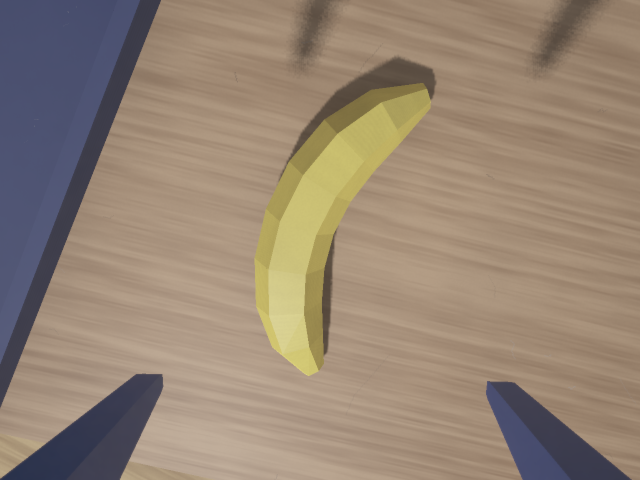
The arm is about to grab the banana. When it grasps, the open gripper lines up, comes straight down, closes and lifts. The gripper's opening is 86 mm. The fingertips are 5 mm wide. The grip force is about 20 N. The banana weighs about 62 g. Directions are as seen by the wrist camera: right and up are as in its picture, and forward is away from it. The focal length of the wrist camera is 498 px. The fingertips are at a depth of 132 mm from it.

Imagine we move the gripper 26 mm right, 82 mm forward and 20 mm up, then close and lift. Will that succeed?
No.

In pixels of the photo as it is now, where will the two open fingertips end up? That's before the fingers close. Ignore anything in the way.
(282, 281) and (482, 284)

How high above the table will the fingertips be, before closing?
15 mm
